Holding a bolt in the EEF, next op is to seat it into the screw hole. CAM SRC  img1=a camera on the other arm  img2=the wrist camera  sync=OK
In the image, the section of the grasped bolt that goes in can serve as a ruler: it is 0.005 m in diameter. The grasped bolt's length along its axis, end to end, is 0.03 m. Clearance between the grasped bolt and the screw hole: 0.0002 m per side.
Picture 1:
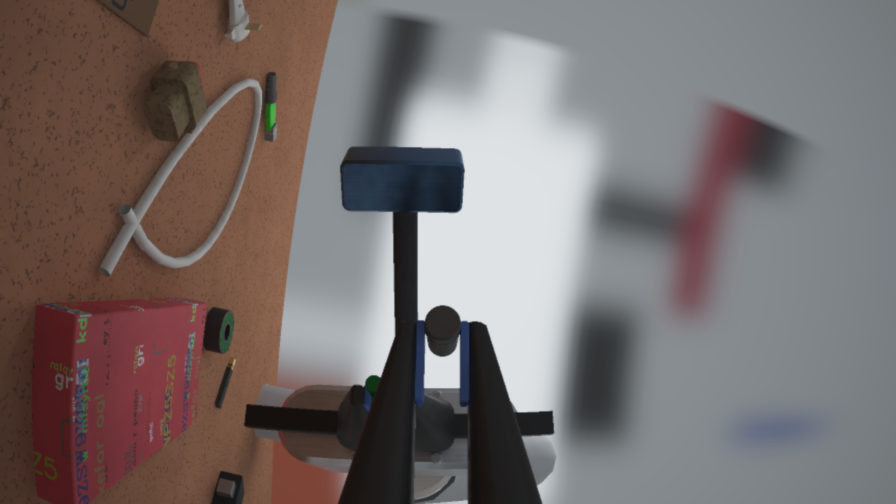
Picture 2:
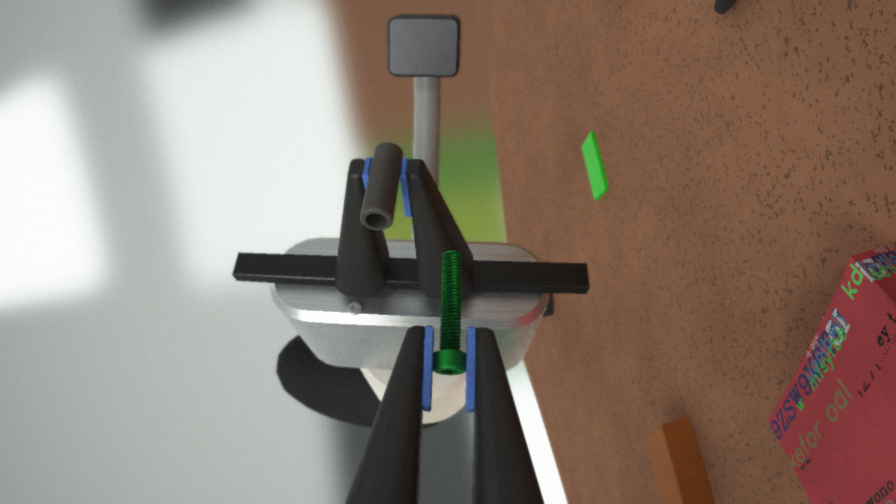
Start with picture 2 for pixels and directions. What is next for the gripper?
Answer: Tilt the bolt's tail end 8 degrees nearer to the camera, pivoting on its leading end. Move the bolt 19.1 mm to the left and 9.0 mm nearer to the camera. Then slide it straight in.
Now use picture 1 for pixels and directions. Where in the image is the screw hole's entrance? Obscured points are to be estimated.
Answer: (442, 342)
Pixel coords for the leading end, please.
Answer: (373, 383)
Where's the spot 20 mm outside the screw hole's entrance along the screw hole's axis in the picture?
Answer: (442, 354)
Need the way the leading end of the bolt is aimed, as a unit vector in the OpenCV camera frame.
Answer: [0.02, -0.51, -0.86]
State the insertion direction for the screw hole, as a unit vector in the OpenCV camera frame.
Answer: [0.01, -0.38, -0.93]
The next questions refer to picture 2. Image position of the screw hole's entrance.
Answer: (376, 220)
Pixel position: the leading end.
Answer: (452, 254)
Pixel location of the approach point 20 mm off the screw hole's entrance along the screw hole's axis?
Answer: (363, 293)
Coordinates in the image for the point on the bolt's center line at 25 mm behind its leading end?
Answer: (449, 352)
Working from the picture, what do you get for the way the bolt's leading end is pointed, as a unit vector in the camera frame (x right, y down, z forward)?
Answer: [0.03, -0.88, 0.48]
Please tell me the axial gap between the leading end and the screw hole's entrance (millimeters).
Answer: 0.9 mm
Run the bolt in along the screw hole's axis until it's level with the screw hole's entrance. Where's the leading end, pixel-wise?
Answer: (452, 251)
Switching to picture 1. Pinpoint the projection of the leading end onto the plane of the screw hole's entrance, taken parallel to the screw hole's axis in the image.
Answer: (373, 383)
